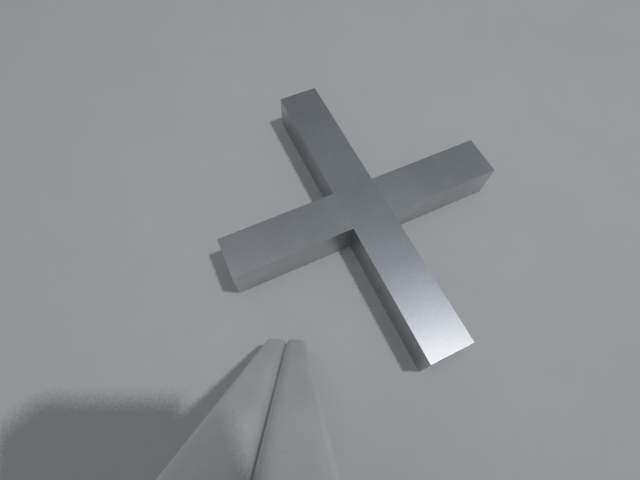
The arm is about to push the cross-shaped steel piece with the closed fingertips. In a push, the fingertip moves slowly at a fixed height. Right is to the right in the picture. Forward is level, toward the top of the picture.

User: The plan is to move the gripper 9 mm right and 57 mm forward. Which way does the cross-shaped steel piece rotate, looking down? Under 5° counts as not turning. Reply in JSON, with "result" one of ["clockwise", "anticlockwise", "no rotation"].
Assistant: {"result": "clockwise"}
